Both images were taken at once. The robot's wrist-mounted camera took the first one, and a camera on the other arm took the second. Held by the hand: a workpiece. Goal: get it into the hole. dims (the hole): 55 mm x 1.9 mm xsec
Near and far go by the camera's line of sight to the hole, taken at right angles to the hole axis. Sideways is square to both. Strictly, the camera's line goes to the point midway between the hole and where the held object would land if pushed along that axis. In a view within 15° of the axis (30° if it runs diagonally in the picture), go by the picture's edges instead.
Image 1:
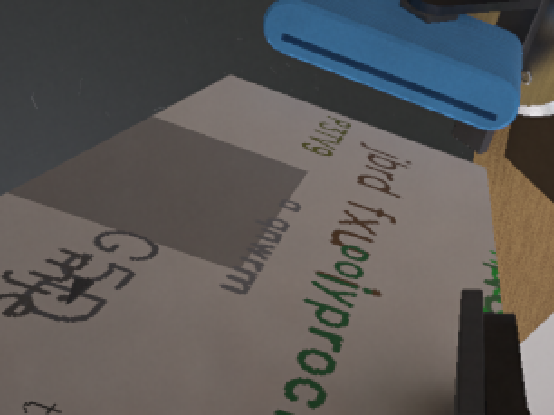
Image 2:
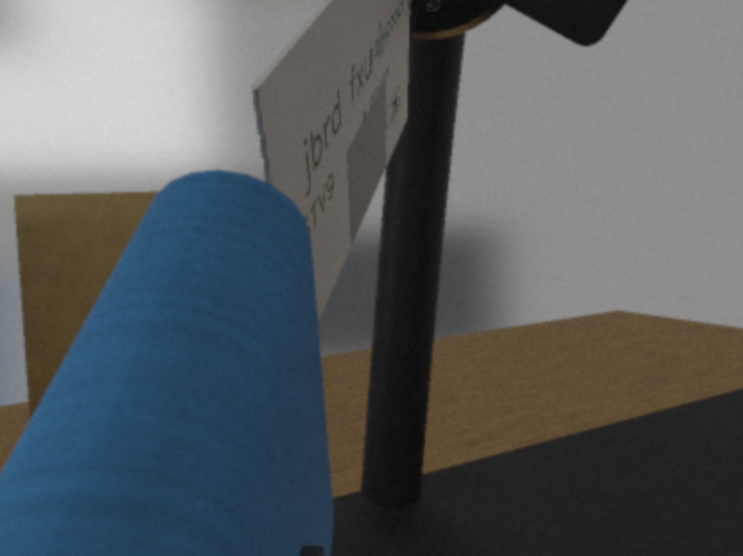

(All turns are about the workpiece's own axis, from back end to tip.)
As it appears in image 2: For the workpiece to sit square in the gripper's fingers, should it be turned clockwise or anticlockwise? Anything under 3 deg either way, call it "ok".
Clockwise
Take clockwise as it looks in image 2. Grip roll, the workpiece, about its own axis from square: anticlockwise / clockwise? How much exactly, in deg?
18.1 deg anticlockwise
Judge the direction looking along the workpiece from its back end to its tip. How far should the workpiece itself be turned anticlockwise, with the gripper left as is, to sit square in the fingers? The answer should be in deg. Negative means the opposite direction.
18.1
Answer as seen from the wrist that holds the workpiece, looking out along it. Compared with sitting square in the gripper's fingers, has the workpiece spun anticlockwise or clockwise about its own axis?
Clockwise
